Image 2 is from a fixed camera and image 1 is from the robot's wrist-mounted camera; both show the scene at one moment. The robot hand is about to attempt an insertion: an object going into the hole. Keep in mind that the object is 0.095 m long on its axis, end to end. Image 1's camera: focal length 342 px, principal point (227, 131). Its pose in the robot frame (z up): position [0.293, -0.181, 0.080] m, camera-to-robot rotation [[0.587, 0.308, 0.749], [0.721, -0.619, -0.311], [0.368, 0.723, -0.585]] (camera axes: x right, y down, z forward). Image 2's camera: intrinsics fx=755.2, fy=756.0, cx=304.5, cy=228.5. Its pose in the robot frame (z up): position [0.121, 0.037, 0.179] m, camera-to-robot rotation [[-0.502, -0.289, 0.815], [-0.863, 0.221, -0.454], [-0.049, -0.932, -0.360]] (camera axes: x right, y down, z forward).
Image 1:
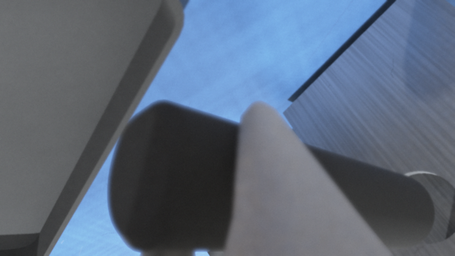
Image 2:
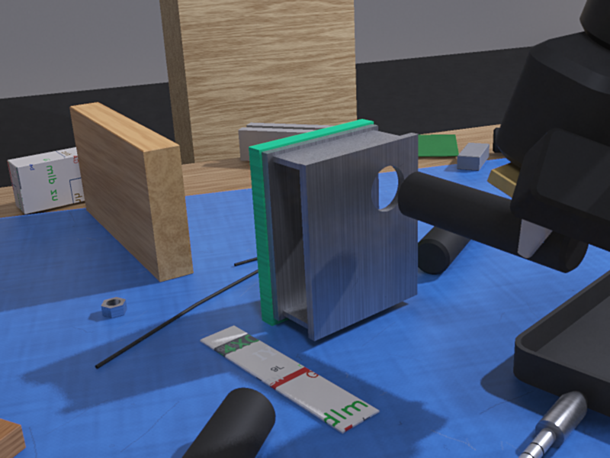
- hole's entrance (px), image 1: (420, 206)
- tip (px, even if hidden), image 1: (396, 210)
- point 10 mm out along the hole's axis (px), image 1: (411, 204)
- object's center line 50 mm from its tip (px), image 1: (306, 196)
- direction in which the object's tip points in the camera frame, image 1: [0.74, 0.21, 0.63]
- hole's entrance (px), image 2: (388, 188)
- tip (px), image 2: (410, 193)
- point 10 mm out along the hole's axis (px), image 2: (401, 192)
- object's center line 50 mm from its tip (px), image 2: (491, 219)
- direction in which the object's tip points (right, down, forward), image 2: [-0.67, -0.29, 0.68]
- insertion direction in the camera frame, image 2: [-0.63, -0.25, 0.74]
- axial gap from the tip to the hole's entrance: 11.6 mm
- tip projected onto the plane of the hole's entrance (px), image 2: (394, 188)
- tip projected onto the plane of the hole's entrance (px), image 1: (408, 212)
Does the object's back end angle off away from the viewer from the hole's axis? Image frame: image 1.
yes
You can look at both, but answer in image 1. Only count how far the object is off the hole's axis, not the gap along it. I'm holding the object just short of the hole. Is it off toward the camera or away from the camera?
It's off away from the camera.
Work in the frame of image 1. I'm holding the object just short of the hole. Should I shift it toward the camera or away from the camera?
I should shift it toward the camera.
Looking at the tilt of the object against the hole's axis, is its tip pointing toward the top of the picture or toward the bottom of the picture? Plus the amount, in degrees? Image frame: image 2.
up, 1 degree
